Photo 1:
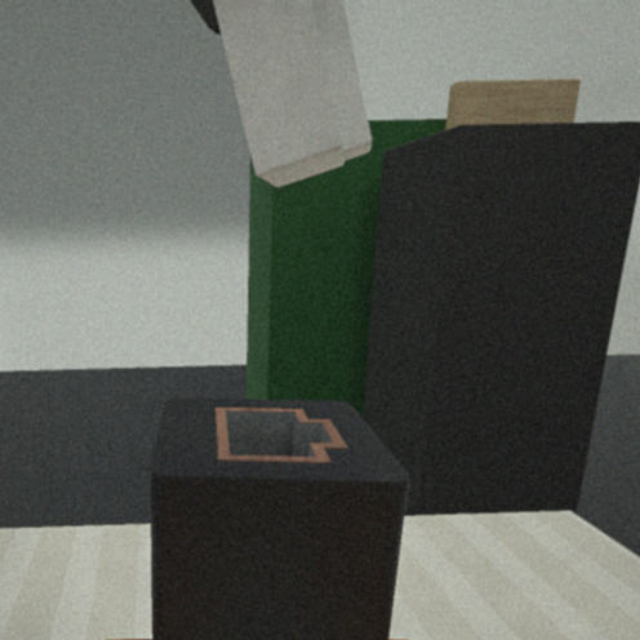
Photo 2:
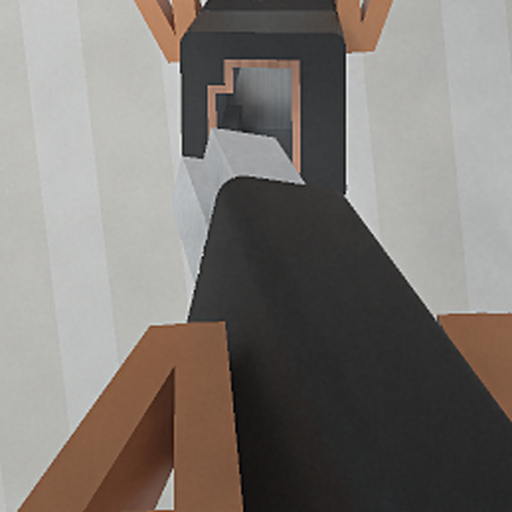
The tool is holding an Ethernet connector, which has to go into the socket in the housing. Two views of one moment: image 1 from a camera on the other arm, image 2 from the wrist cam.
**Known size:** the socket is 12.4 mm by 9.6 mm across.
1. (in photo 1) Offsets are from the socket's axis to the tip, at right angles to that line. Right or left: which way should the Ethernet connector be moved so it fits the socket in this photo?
left
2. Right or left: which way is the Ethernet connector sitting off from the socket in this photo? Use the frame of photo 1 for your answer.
right
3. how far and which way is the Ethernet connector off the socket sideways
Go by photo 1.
2.2 mm right
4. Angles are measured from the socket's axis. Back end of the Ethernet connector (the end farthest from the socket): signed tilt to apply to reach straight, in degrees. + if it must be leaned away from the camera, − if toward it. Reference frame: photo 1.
-2.2°
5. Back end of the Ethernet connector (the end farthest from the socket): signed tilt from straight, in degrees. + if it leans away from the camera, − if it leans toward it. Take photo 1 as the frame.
2.2°
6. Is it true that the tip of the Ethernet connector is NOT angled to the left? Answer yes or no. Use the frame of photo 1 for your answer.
yes
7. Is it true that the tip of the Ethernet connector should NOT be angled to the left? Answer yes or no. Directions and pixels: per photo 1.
no
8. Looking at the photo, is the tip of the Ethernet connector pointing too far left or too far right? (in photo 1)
It's pointing too far right.
